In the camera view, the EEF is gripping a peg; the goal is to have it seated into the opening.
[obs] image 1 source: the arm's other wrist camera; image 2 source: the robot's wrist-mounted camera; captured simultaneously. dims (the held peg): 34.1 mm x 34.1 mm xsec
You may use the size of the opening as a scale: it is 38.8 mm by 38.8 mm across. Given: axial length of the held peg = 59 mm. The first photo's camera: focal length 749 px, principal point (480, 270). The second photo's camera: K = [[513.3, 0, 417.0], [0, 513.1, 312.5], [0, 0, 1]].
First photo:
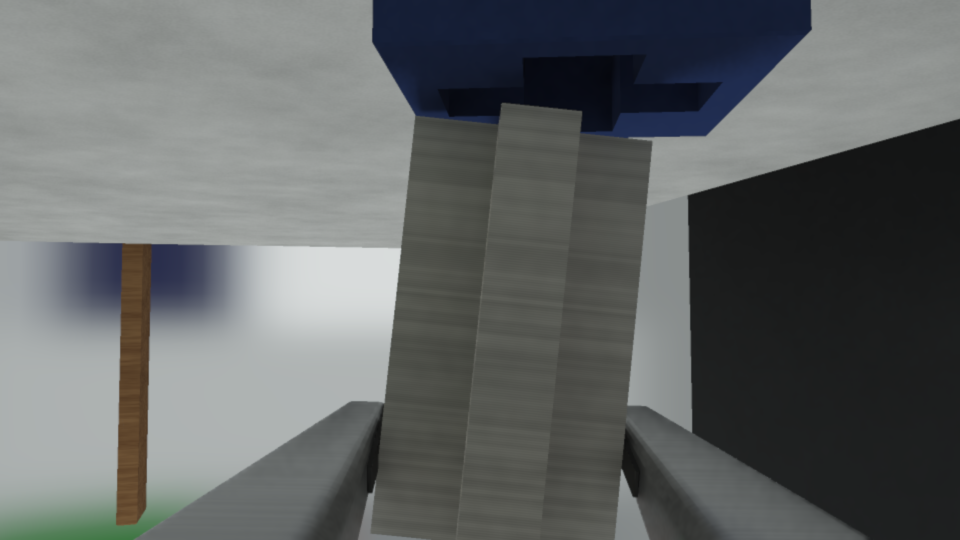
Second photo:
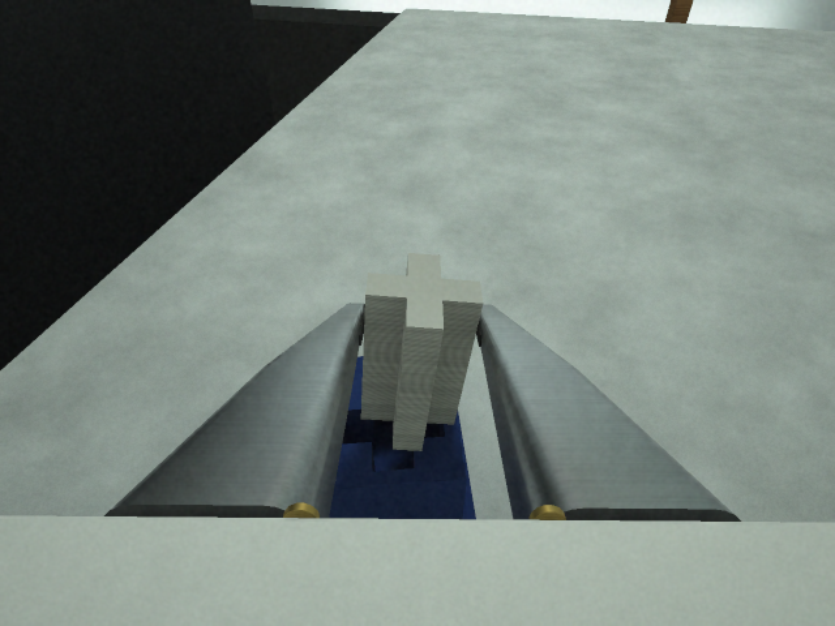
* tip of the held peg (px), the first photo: (531, 136)
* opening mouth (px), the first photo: (575, 100)
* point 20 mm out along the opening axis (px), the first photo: (576, 236)
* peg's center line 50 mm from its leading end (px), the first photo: (497, 472)
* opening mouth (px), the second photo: (391, 423)
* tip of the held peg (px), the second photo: (407, 410)
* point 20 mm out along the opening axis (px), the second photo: (388, 389)
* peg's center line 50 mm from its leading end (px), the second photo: (421, 310)
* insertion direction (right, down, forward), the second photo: [0.01, 0.73, 0.68]
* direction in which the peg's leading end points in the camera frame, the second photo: [-0.10, 0.74, 0.67]
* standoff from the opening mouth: 4.6 mm
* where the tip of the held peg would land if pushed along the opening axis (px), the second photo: (408, 417)
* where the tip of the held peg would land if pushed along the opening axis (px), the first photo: (531, 105)
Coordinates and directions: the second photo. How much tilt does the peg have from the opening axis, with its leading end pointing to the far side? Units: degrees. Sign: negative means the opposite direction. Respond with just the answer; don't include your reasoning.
-1
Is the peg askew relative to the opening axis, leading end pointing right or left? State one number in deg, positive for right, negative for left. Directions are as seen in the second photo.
-6
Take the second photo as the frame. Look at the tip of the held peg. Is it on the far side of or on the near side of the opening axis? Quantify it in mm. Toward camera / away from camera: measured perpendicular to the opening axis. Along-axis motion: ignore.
far side, 2.0 mm
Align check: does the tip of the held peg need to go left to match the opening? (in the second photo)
yes
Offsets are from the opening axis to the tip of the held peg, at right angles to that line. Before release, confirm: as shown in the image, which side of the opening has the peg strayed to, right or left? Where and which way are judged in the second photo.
Right
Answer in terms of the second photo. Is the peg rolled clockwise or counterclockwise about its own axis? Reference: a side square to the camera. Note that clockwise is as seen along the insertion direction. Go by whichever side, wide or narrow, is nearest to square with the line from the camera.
counterclockwise
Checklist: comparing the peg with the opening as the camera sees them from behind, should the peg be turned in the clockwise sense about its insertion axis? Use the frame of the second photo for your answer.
No
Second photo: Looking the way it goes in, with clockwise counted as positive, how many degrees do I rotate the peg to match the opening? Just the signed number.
-5
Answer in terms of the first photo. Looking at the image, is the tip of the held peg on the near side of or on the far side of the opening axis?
far side
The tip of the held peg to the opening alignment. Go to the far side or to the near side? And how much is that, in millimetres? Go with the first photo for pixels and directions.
near side, 1.7 mm
